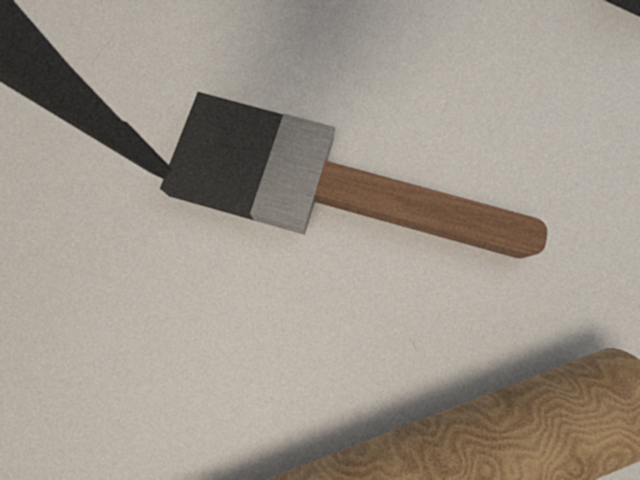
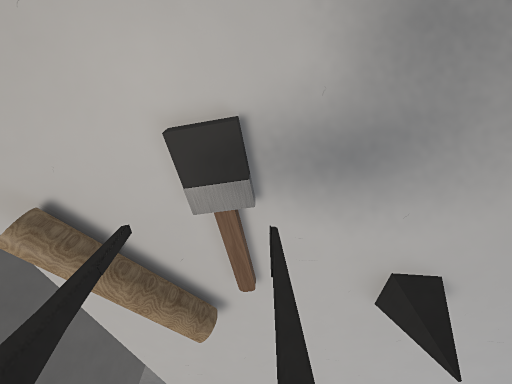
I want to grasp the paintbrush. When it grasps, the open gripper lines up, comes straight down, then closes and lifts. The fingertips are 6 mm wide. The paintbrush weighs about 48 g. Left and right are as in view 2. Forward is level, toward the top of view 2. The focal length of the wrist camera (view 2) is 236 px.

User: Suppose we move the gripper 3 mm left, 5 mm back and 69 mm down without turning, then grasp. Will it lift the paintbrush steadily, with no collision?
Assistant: Yes
